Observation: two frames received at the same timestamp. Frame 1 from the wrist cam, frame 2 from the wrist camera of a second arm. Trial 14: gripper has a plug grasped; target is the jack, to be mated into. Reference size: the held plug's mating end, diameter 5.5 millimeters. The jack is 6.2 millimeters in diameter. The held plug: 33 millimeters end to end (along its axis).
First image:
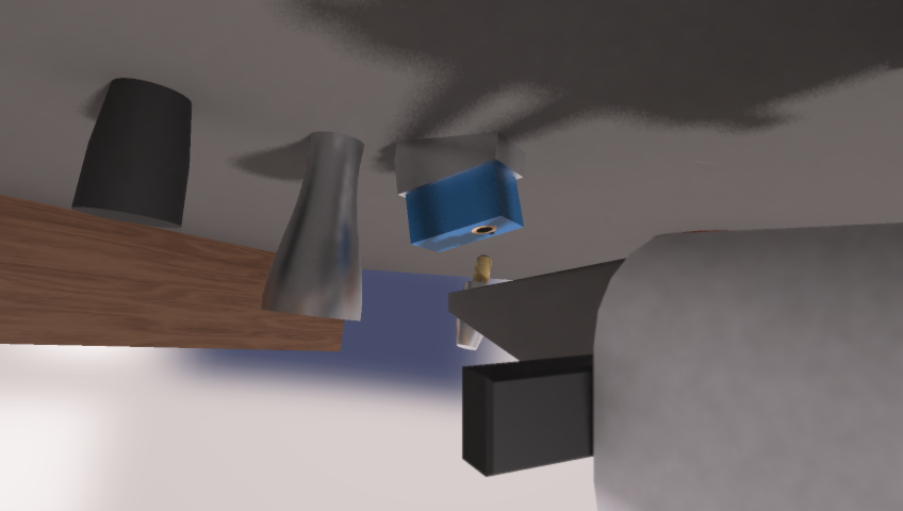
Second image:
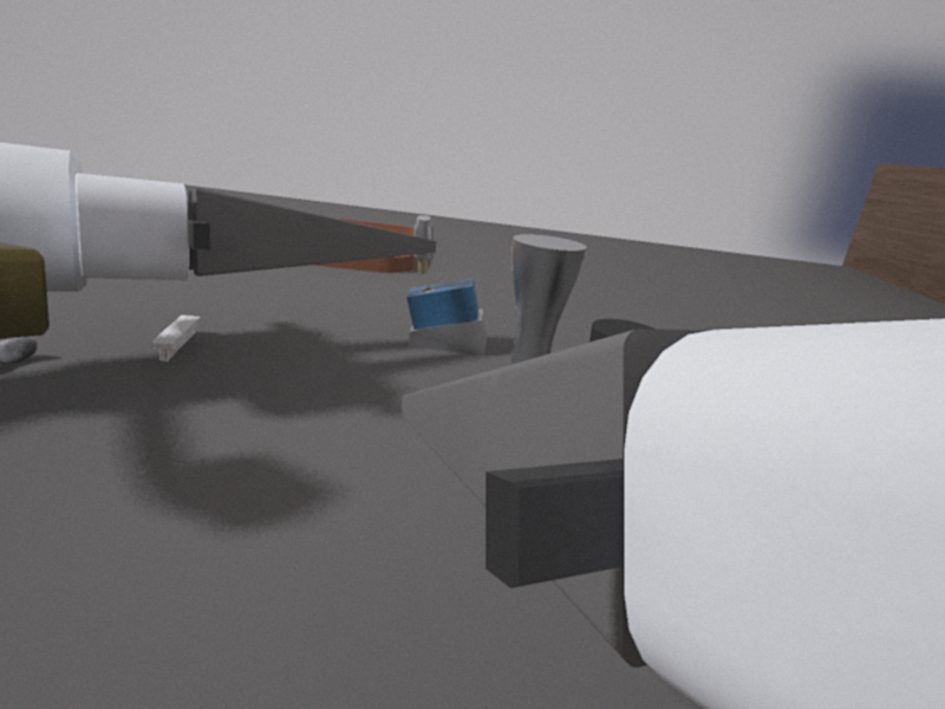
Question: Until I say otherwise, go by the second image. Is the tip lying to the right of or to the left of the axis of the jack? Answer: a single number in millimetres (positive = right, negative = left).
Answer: -0.7
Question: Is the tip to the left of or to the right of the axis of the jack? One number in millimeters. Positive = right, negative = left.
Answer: -0.7
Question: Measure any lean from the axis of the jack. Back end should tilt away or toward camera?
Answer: away
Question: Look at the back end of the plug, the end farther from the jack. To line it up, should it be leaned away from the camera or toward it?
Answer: Away
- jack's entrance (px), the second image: [427, 289]
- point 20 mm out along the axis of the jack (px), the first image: [492, 282]
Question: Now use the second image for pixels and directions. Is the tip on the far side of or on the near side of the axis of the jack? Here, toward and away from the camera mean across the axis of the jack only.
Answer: near side
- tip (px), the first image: [485, 256]
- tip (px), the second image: [422, 272]
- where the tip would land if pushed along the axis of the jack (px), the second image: [426, 291]
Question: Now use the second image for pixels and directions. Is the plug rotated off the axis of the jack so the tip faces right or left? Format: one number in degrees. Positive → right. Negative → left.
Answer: -12.0
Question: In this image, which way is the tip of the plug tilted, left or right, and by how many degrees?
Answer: Left, 12.0 degrees
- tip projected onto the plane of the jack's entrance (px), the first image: [481, 227]
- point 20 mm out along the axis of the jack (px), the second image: [420, 256]
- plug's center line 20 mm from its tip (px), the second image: [423, 239]
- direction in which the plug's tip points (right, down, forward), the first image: [0.21, -0.92, 0.32]
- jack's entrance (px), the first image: [484, 229]
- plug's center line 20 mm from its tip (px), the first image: [474, 310]
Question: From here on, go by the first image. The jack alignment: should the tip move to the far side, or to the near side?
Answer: far side
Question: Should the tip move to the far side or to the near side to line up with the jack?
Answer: far side
